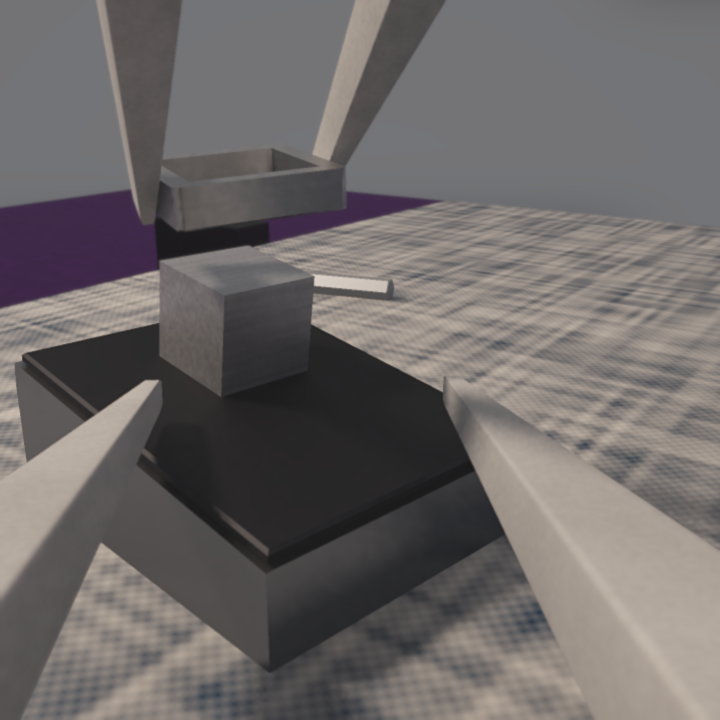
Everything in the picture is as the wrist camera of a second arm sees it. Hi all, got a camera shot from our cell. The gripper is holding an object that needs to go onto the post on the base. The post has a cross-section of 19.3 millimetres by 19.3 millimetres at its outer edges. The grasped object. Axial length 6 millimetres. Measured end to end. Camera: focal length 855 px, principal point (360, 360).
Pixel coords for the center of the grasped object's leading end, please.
(237, 203)
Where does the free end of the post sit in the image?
(237, 268)
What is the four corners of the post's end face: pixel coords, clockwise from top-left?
(159, 260), (248, 245), (314, 276), (224, 295)
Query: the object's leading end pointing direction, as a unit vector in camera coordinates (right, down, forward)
[0.03, 0.92, 0.39]
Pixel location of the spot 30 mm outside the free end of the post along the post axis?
(244, 91)
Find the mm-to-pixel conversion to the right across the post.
5.8
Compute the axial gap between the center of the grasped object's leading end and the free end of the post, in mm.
12.9
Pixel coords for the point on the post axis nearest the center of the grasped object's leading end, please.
(240, 196)
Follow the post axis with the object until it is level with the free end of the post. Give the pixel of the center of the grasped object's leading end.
(234, 277)
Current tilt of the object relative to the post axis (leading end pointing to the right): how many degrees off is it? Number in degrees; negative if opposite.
7
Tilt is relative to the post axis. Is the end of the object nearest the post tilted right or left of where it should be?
right
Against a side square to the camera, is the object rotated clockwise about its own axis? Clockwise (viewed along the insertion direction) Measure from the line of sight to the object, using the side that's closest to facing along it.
no
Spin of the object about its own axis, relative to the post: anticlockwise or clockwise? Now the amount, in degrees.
17° clockwise
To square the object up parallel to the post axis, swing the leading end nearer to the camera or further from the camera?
further
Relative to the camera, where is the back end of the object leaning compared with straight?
Away from the camera
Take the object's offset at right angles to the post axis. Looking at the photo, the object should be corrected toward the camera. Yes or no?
No
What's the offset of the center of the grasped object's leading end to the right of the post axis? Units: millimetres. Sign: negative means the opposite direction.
-0.4
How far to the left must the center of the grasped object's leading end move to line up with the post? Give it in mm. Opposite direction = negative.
-0.4
